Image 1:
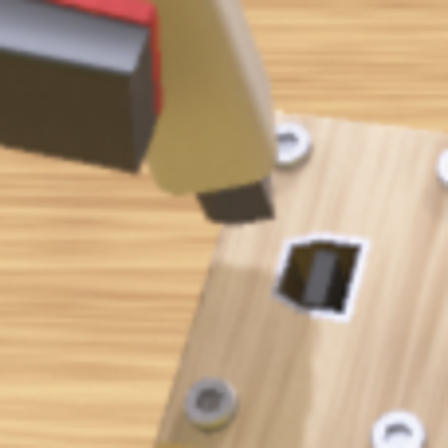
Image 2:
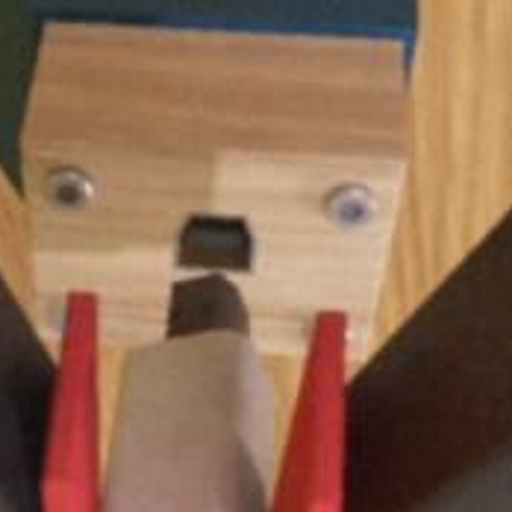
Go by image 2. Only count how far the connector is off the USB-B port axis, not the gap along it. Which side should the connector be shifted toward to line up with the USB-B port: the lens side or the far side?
the far side

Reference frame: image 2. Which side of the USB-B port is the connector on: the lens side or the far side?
the lens side

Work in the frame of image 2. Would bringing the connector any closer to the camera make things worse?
Yes

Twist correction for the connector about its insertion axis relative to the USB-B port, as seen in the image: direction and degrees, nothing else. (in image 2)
clockwise 21°

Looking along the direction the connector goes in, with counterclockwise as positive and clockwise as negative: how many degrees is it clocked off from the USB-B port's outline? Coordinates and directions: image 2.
21°
